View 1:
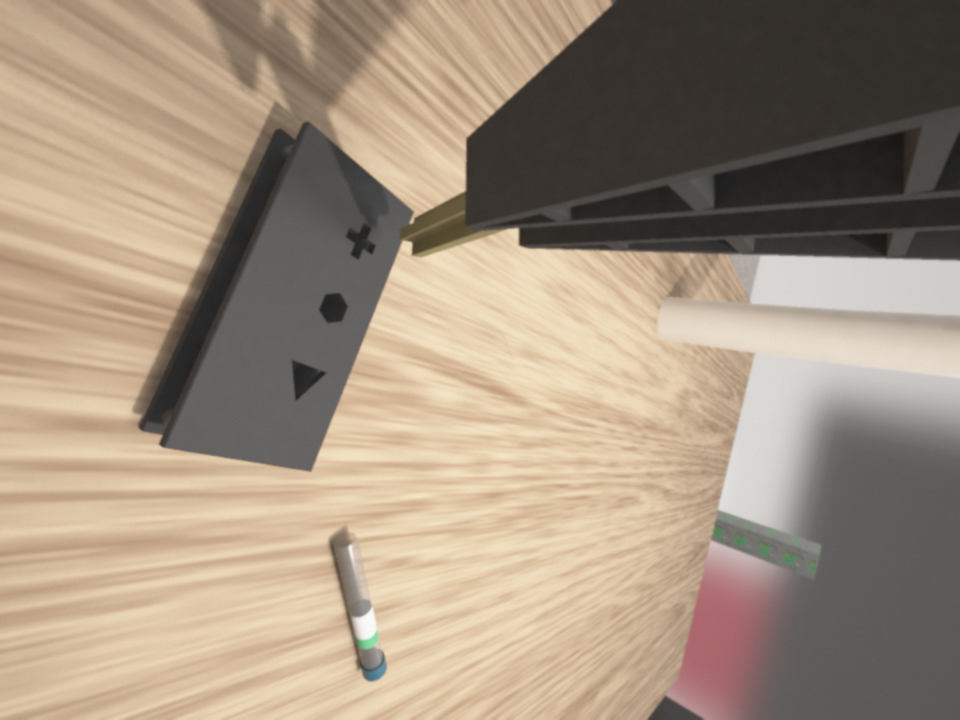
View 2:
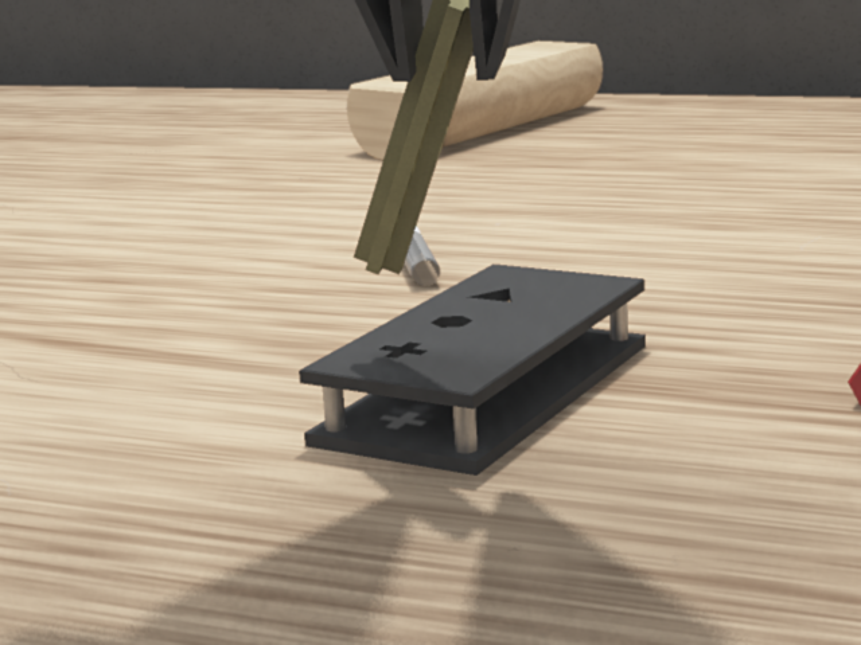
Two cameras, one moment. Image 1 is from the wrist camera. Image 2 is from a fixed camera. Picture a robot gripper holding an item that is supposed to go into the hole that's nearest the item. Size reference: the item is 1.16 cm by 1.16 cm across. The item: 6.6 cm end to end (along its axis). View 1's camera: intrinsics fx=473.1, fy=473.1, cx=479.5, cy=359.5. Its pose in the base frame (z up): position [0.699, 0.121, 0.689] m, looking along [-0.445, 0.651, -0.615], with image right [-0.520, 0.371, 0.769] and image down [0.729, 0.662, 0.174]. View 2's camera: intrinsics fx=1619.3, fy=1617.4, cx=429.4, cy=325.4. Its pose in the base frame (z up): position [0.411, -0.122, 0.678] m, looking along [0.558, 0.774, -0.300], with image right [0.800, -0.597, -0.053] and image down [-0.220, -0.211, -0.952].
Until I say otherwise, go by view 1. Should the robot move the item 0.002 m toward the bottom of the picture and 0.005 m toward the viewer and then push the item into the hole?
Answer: No. Swing the item's back end 9.5° toward the bottom of the picture and 20.2° away from the viewer, pivoting on its tip. Roll it 18.3° clockwise, as seen from its back end. Then make that move, and guide it straight in.
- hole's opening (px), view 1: (361, 241)
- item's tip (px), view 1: (417, 238)
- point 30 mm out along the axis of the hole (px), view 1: (424, 243)
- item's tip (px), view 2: (377, 263)
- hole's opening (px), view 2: (403, 350)
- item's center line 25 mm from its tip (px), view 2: (407, 169)
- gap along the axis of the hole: 0.022 m
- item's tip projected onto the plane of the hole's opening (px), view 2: (383, 352)
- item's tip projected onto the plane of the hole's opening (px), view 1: (372, 237)

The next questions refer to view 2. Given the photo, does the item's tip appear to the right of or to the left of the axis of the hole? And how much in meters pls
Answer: 0.005 m left

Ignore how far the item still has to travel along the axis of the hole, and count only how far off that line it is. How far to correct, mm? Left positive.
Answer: -5 mm
